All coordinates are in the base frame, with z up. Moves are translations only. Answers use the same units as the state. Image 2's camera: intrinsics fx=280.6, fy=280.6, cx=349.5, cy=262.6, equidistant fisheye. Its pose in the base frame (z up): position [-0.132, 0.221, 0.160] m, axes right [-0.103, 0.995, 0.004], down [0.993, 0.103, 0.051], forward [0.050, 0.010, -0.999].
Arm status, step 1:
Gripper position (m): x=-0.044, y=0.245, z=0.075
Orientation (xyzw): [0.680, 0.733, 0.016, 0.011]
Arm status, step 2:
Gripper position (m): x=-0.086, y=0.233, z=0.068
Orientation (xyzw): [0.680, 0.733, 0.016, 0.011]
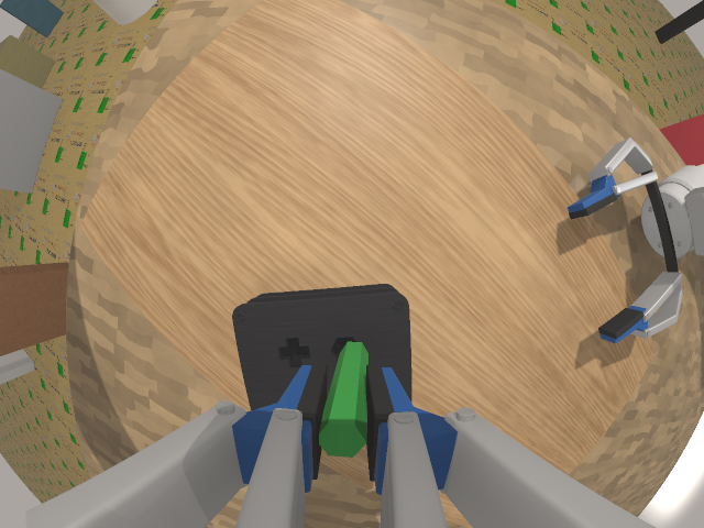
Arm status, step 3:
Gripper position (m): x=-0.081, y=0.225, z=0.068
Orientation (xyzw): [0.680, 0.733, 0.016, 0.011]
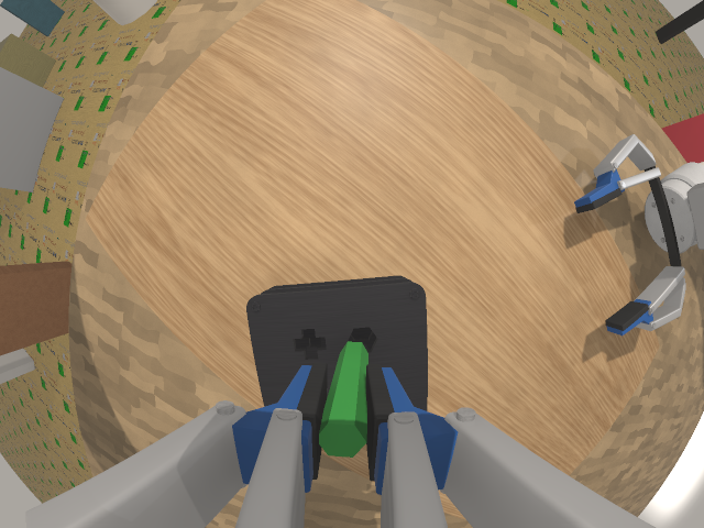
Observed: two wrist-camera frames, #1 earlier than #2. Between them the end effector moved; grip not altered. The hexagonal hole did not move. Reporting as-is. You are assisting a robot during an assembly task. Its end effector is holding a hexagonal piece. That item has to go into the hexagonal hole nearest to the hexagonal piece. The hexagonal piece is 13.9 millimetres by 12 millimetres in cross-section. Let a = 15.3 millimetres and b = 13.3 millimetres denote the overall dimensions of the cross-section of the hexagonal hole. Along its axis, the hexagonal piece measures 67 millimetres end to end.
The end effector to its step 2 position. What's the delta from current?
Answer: x=-0.005, y=0.008, z=0.000
